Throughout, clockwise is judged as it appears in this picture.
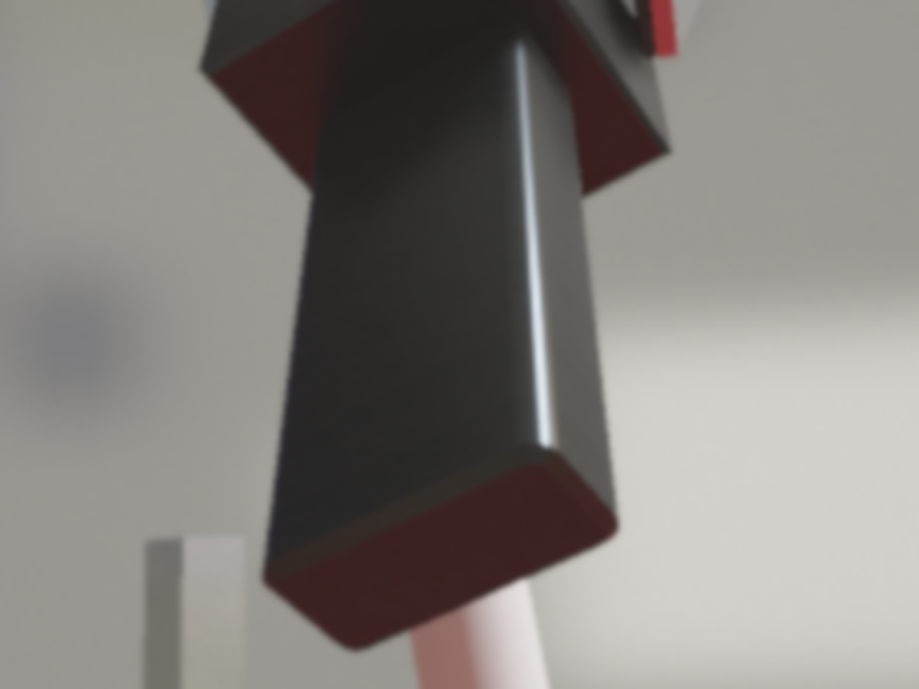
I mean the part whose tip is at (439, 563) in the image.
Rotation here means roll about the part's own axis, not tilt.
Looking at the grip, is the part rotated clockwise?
No
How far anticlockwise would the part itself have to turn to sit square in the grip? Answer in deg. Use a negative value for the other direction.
-23.1
